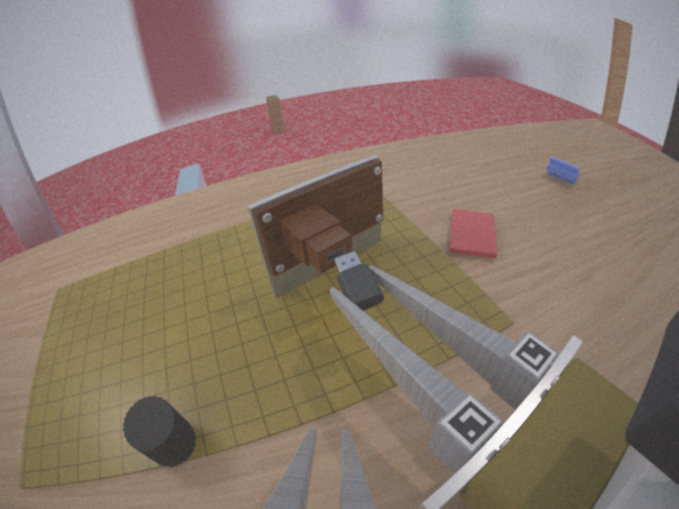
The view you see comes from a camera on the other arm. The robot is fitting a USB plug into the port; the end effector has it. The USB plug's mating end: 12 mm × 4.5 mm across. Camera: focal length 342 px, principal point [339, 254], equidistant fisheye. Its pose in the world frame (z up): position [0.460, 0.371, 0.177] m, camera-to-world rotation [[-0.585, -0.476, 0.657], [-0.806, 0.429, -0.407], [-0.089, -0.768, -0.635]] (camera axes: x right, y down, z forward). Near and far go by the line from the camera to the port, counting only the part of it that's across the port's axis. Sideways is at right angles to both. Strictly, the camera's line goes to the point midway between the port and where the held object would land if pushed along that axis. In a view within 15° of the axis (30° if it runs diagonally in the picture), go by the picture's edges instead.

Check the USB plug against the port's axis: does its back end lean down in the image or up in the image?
Down
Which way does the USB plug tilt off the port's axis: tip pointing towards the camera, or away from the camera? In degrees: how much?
4 deg away
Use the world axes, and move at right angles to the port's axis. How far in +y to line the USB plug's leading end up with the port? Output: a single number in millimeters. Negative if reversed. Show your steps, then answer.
Move down in the image ≈ 2.0 mm, along [0.00, 0.84, -0.54]
Move away from the camera ≈ -0.3 mm, along [0.00, -0.54, -0.84]
y: 2.0 × 0.84 + -0.3 × -0.54 = 1.8 mm
Answer: +1.8
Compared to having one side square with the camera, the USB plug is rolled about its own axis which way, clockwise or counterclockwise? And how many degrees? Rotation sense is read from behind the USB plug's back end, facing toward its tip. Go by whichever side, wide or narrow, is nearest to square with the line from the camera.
8 deg clockwise
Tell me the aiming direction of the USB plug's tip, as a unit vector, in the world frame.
[0.95, -0.30, 0.12]
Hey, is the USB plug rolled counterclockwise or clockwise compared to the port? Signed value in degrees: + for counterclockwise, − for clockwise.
+9
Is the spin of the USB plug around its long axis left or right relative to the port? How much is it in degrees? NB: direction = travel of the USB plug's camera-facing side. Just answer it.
9 deg left
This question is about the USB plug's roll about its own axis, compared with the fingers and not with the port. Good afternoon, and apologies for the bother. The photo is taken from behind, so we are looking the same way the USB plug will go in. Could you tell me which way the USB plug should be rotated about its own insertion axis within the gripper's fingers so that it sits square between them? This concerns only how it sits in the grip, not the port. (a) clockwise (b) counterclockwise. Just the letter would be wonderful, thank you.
a
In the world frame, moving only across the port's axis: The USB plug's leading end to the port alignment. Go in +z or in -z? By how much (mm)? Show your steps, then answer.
Move down in the image ≈ 2.0 mm, along [0.00, 0.84, -0.54]
Move away from the camera ≈ -0.3 mm, along [0.00, -0.54, -0.84]
z: 2.0 × -0.54 + -0.3 × -0.84 = -0.8 mm
Answer: 0.8 mm -z
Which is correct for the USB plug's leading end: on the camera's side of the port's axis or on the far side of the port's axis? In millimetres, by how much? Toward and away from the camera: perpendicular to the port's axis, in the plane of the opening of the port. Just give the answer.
0.3 mm to the far side
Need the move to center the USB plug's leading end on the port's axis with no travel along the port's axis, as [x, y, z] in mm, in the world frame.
[0.0, 1.8, -0.8]
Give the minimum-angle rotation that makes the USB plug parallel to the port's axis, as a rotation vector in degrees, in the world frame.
[0, 7, 18]
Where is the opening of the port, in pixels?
[336, 254]
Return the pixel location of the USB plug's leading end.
[345, 257]
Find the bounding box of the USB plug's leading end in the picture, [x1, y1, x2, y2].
[334, 250, 355, 263]
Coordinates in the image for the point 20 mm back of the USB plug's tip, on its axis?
[358, 283]
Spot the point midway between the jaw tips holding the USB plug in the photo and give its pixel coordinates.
[351, 280]
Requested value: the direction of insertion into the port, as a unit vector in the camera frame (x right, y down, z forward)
[-0.58, -0.48, 0.66]
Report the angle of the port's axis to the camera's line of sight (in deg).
48
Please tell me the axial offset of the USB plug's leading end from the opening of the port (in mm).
6.2
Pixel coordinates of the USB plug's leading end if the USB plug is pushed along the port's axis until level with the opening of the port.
[338, 251]
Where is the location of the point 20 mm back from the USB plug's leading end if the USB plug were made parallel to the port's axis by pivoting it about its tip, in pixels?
[368, 275]
